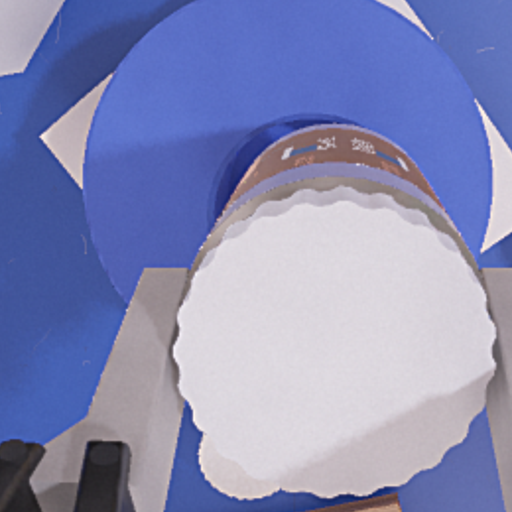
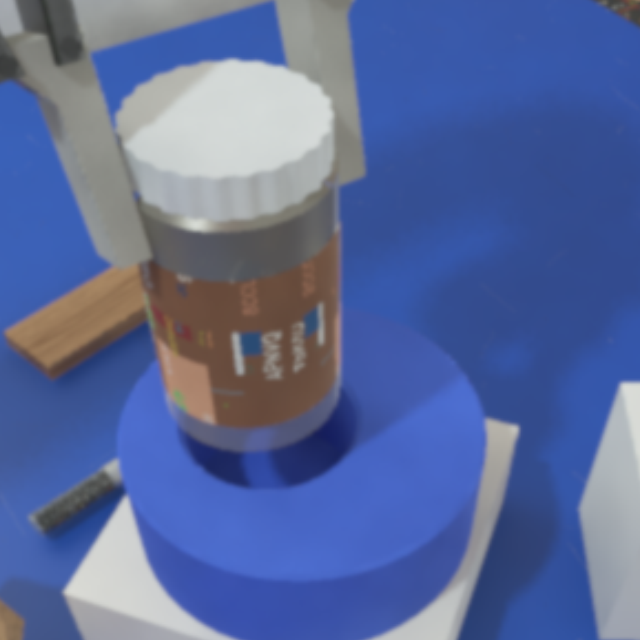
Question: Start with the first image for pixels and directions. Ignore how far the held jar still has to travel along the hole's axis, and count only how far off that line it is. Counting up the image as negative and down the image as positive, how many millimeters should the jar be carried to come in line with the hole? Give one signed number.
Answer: +3.6 mm

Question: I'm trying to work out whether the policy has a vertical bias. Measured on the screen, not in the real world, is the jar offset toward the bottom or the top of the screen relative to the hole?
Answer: Top

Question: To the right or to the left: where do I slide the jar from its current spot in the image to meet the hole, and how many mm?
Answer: To the left, 7.0 mm
